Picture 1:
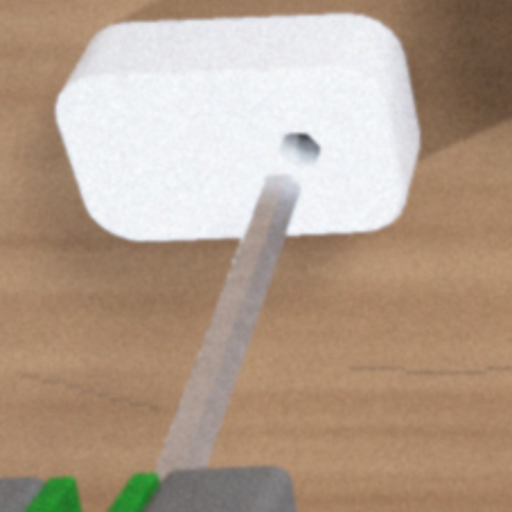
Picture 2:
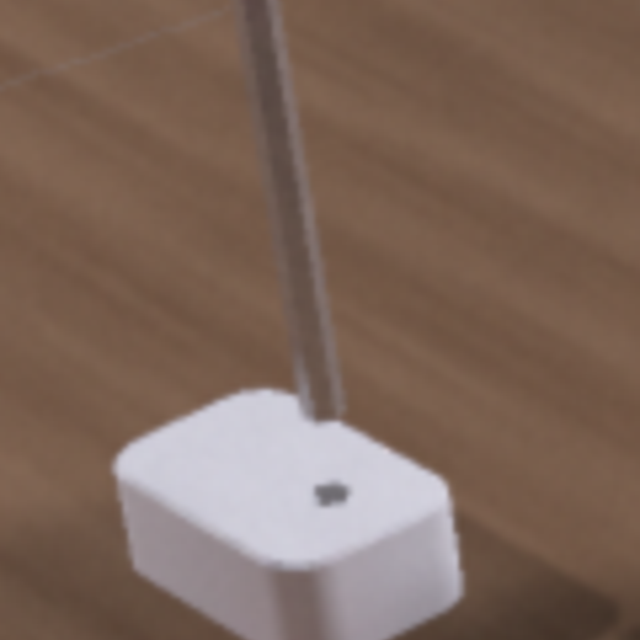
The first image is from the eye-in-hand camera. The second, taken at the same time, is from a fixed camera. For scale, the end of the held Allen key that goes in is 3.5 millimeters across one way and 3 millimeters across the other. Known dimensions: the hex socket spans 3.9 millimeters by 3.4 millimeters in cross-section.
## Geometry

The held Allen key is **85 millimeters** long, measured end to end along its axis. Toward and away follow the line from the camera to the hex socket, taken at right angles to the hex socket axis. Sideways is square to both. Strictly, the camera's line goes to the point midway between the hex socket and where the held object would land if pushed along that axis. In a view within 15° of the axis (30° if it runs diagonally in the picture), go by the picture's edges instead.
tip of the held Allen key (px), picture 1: x=281, y=187
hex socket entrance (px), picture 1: x=300, y=149
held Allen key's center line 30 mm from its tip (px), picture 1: x=192, y=434
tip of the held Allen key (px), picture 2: x=324, y=415
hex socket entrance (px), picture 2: x=328, y=494
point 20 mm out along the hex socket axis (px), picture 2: x=290, y=267
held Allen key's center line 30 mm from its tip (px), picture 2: x=265, y=61
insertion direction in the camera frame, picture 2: [0.11, 0.81, 0.58]
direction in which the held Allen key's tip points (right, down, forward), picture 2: [0.11, 0.81, 0.58]
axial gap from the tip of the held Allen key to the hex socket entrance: 6.8 mm
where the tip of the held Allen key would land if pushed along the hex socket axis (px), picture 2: x=336, y=490
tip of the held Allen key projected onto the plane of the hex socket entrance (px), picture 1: x=298, y=141
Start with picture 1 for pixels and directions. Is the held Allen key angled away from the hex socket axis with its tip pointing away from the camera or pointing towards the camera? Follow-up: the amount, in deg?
0.0 deg
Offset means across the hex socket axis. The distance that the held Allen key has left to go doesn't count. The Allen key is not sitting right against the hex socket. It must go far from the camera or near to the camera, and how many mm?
Far from the camera, by 0.7 mm.
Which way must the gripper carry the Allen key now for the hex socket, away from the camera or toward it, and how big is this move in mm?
Away from the camera, 0.7 mm.
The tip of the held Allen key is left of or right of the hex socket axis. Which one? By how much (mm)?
left, 0.3 mm
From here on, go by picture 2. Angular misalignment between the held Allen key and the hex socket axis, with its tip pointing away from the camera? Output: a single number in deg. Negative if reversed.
0.0
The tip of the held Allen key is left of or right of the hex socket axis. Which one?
right
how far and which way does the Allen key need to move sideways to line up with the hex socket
0.7 mm left
